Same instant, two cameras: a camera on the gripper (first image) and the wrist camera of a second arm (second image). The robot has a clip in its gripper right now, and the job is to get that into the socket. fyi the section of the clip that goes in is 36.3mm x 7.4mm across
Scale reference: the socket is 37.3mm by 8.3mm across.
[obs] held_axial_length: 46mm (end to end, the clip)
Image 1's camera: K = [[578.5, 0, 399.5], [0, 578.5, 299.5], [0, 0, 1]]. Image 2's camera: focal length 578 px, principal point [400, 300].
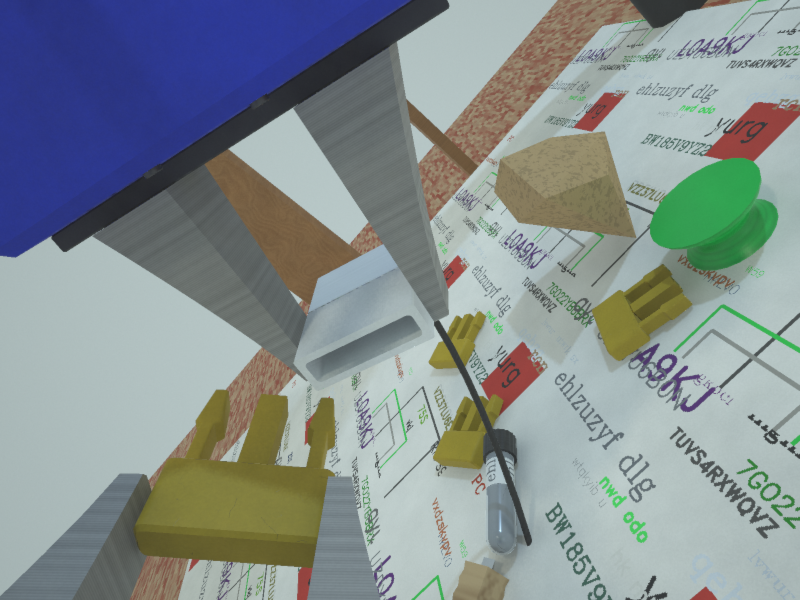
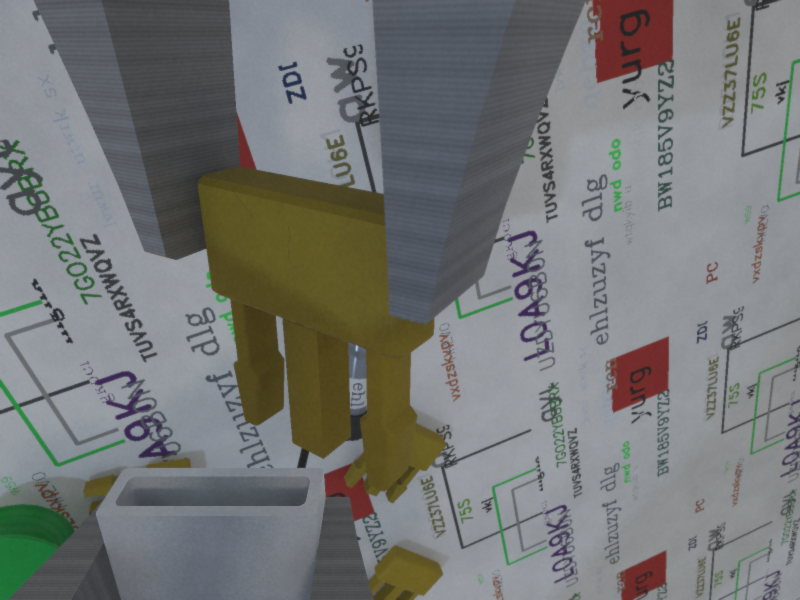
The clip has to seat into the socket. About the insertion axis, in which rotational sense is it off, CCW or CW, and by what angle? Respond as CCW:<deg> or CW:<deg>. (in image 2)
CW:35

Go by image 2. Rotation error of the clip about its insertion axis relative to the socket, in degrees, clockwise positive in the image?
+35

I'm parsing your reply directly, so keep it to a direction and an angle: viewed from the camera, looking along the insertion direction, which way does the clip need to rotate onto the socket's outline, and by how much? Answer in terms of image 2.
counterclockwise 35°

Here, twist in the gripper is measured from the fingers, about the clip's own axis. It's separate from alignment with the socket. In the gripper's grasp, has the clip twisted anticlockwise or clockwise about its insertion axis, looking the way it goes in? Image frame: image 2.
Clockwise

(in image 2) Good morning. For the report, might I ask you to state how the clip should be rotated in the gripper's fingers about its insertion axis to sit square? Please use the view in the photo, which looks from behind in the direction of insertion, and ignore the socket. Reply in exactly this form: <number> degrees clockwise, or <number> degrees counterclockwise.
4 degrees counterclockwise

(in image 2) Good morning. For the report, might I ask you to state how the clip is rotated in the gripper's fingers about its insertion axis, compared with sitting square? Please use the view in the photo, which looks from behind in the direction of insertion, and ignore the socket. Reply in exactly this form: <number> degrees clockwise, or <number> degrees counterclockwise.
4 degrees clockwise

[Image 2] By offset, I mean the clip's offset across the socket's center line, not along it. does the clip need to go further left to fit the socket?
yes

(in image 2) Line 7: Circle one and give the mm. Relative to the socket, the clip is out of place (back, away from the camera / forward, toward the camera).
Forward, toward the camera, 12.8 mm
